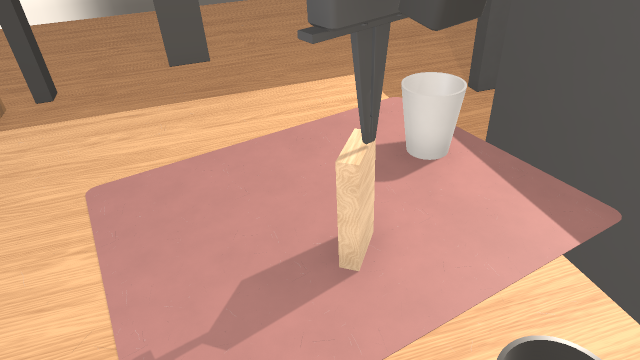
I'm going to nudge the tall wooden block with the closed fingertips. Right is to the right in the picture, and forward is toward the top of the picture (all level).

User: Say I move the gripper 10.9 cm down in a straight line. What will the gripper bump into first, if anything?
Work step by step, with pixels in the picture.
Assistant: Path of the gripper's tip: (368, 141) to (367, 237)
Height above the table: 12.5 cm to 1.6 cm
After 0.4 cm, a finger hits the tall wooden block at (366, 145).
Answer: The tall wooden block
